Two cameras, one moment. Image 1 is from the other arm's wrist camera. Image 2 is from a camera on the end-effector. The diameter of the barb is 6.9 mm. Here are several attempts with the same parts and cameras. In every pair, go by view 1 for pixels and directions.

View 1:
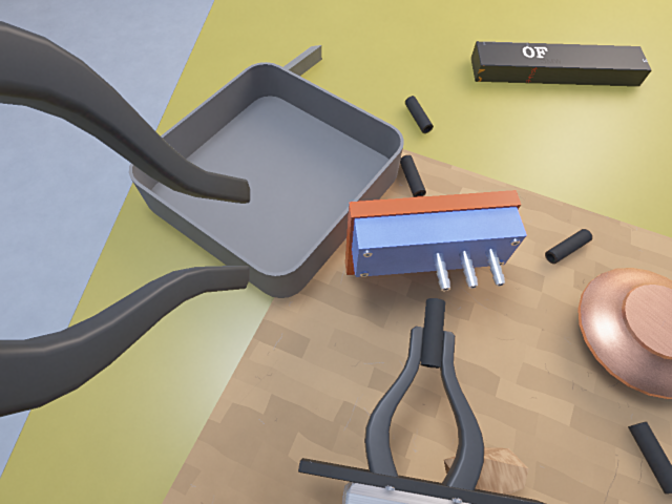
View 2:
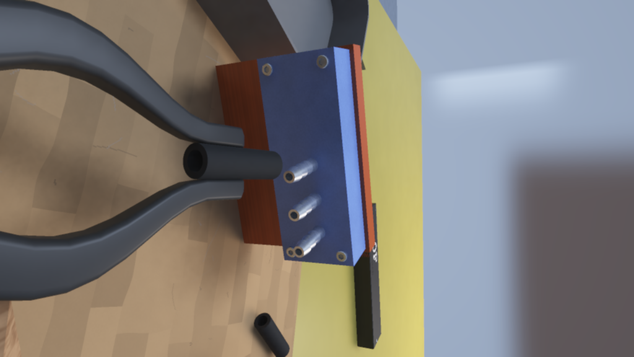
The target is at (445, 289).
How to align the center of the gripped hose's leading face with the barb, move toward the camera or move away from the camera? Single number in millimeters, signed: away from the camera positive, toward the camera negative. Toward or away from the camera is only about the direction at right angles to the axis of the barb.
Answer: -2.6

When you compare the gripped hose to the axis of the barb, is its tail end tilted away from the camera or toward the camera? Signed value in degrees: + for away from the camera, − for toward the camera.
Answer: 3

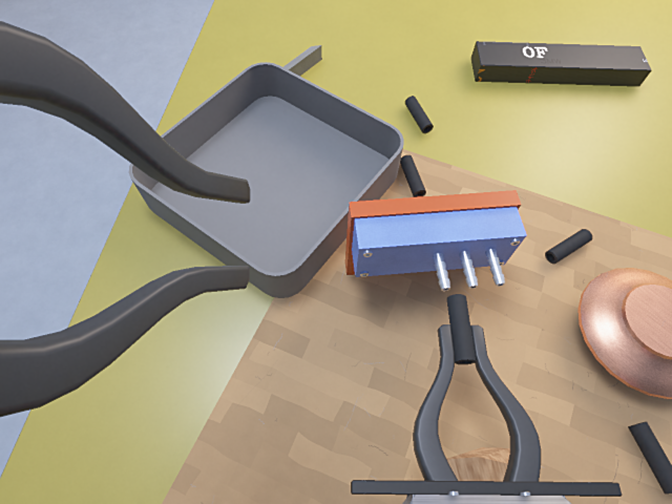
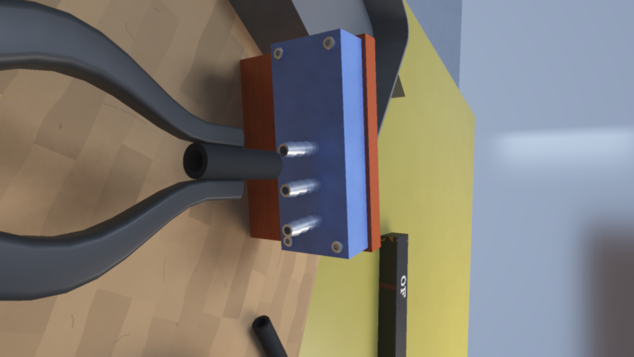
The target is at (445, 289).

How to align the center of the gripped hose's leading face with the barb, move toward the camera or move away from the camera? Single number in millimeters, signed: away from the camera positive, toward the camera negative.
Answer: -4.4

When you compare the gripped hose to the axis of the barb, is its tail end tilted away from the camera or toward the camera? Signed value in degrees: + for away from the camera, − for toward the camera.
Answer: -2
